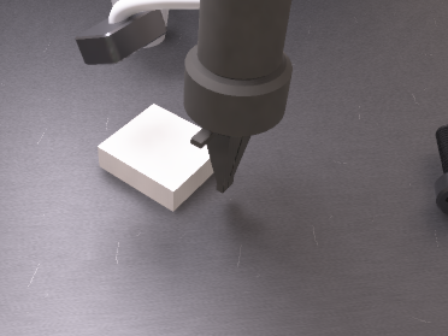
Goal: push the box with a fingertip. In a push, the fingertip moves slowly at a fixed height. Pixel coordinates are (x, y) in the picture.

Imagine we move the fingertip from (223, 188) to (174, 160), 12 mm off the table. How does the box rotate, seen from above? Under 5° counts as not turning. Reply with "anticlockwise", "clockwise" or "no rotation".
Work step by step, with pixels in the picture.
In the picture, it goes mostly left.
The center of mass is at (162, 154).
The push's line passes through the center of mass.
Pushing left, through the center of mass, slides it with almost no turn.
Answer: no rotation
